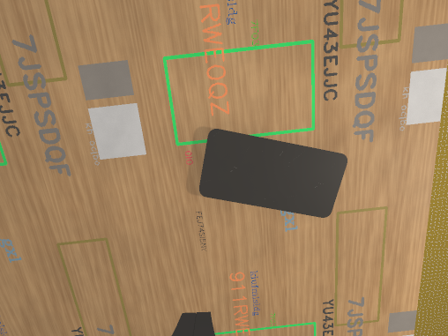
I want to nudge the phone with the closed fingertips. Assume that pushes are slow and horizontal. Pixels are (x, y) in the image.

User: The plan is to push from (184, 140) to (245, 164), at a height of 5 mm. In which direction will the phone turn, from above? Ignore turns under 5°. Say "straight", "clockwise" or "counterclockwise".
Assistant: straight

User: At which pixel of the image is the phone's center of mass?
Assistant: (271, 175)
